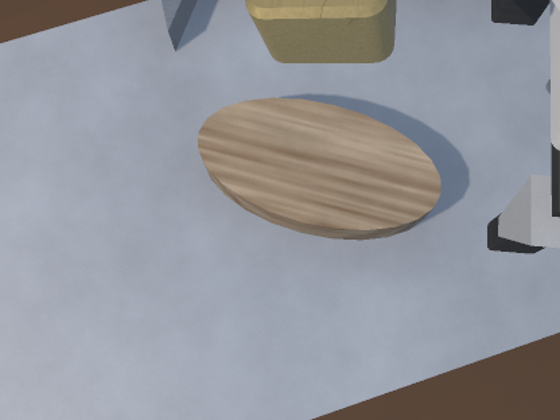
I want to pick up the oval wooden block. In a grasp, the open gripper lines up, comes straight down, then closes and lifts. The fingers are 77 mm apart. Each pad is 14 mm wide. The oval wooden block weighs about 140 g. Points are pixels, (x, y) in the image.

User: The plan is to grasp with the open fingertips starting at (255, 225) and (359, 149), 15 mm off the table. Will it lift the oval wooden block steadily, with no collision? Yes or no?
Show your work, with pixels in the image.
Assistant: Way in: a finger hits the oval wooden block at (382, 143).
Answer: No
